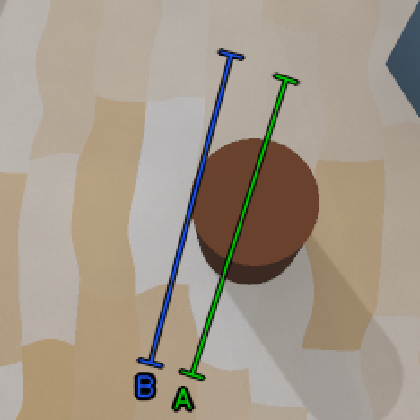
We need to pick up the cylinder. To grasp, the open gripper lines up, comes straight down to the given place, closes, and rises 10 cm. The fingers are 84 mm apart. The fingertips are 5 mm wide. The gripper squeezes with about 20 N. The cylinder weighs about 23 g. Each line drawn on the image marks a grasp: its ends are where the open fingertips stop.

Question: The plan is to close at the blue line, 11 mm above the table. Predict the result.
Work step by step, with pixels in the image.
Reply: Open fingertips: [150, 363] and [231, 54]
Way in: clear.
The fingers overlap it by 31 mm from their tips.
They meet a corner or a slope.
That's too steep for friction to hold.
Answer: It slips out as the fingers close.
